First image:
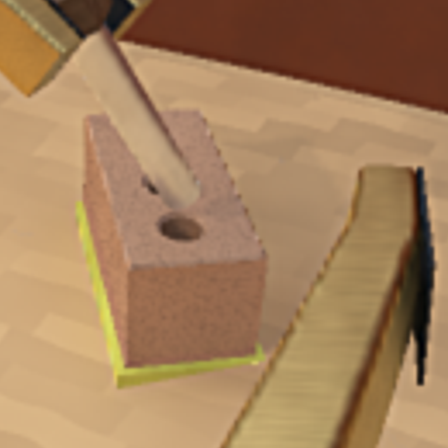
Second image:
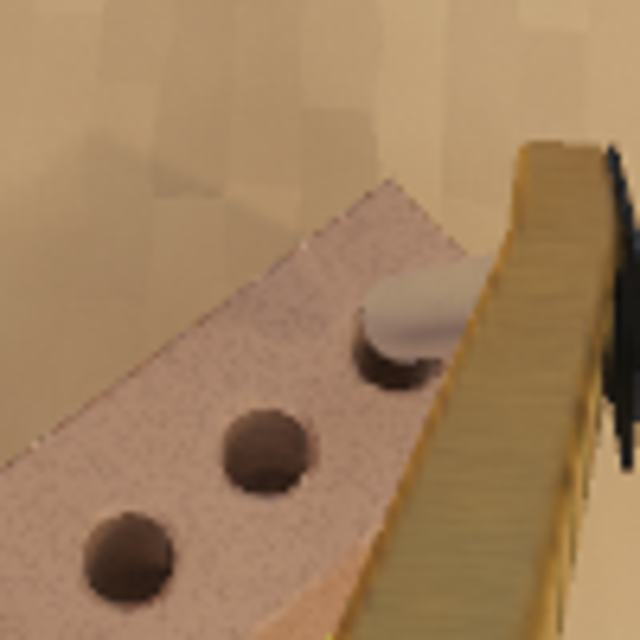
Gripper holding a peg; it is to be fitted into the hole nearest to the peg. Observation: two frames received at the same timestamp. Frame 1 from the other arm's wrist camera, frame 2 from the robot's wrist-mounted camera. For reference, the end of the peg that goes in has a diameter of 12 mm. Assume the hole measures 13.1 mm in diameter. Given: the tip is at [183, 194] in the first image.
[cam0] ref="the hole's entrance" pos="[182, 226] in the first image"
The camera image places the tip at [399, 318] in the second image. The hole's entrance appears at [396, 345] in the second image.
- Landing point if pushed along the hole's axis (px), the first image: [181, 226]
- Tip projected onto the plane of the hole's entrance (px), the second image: [397, 347]
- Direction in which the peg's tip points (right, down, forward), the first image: [0.37, 0.62, 0.69]
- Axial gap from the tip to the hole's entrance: 11.0 mm
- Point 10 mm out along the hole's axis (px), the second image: [398, 319]
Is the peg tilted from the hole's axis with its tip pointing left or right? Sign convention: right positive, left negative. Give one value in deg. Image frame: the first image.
26
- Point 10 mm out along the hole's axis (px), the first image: [184, 197]
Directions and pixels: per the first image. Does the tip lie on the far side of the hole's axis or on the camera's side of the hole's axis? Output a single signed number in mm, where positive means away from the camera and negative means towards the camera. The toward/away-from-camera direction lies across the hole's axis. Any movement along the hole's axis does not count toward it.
0.1
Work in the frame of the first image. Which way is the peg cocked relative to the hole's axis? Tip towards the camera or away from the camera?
Away
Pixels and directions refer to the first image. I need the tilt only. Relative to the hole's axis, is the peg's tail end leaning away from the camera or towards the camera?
Towards
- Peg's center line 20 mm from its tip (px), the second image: [469, 306]
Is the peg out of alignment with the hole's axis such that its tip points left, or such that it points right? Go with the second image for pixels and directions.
Left
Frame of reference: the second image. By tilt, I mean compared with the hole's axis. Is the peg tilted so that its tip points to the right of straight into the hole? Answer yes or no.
no
